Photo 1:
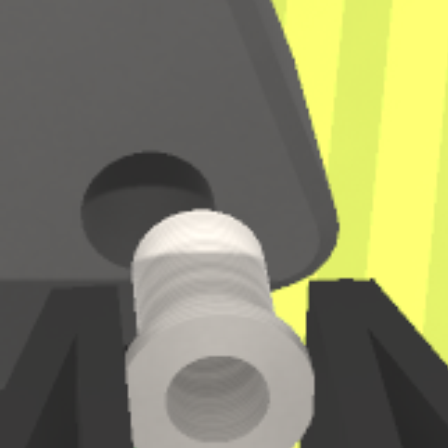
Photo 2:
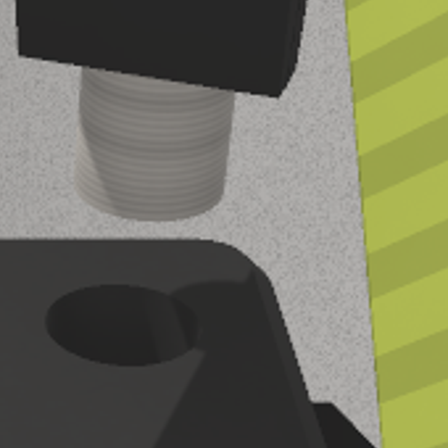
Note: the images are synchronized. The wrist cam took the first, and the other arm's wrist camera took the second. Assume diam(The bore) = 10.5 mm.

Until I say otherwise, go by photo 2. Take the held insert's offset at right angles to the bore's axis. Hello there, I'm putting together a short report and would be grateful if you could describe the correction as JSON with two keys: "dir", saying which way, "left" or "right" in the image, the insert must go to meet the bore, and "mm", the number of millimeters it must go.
{"dir": "left", "mm": 0.8}
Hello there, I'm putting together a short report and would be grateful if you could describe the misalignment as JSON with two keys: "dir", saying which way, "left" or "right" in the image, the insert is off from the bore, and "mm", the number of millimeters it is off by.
{"dir": "right", "mm": 0.8}
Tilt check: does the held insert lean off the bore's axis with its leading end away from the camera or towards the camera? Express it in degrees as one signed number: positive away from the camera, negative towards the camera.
0.3
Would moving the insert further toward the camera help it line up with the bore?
Yes
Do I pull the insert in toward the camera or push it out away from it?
Pull it in toward the camera, 3.1 mm.
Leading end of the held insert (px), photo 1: (198, 269)
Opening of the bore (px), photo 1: (148, 212)
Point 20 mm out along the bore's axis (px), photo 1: (164, 348)
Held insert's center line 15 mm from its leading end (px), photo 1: (214, 377)
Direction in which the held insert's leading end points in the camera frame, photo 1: [-0.02, -0.55, 0.83]
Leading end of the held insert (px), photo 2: (148, 185)
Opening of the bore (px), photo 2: (122, 324)
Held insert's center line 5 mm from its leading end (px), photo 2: (155, 115)
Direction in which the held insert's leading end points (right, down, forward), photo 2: [0.01, 0.79, 0.61]
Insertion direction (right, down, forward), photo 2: [0.00, 0.80, 0.60]
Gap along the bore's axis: 8.9 mm
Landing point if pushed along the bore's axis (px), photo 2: (136, 301)
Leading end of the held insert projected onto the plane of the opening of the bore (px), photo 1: (189, 212)
